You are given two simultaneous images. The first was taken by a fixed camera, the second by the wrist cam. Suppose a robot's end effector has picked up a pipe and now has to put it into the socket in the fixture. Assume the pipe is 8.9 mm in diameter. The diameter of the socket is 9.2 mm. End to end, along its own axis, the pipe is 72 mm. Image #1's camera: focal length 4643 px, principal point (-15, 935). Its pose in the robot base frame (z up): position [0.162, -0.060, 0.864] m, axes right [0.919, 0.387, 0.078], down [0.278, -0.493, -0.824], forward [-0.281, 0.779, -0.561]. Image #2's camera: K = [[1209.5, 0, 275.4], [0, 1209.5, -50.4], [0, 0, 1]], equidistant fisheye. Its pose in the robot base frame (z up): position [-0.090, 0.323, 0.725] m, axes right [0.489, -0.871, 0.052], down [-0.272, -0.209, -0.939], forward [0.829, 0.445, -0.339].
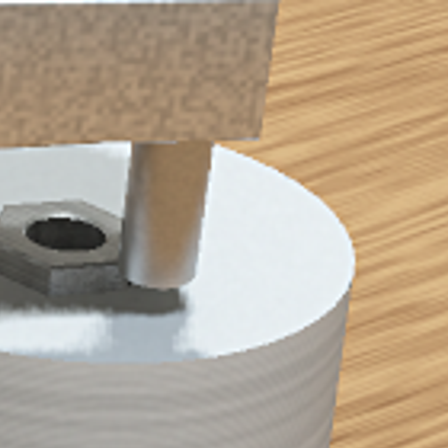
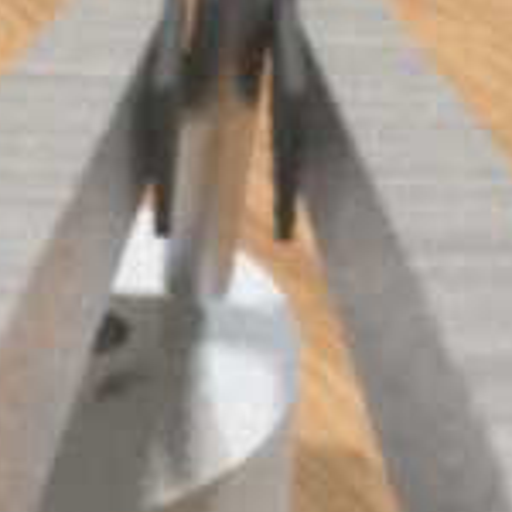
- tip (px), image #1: (156, 267)
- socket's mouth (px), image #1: (66, 232)
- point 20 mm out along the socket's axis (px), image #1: (82, 68)
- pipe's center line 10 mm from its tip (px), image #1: (166, 189)
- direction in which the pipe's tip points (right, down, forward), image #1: [-0.09, 0.77, 0.63]
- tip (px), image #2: (196, 281)
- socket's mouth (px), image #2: (90, 328)
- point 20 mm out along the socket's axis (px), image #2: (86, 184)
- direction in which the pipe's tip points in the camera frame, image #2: [-0.14, 0.93, 0.33]
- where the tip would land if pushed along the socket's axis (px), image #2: (195, 292)
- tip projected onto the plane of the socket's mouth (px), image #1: (155, 281)
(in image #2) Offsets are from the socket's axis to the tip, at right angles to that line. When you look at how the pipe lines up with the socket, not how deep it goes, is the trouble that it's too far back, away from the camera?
Yes
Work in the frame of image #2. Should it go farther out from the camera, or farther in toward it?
Farther in toward the camera, 7.4 mm.
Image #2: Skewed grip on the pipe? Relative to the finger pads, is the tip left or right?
left
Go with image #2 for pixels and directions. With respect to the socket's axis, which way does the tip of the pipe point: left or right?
left
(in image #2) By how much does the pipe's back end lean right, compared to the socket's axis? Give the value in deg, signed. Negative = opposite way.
+5
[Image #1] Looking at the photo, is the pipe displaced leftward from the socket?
No
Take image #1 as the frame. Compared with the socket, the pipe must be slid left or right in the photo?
Left
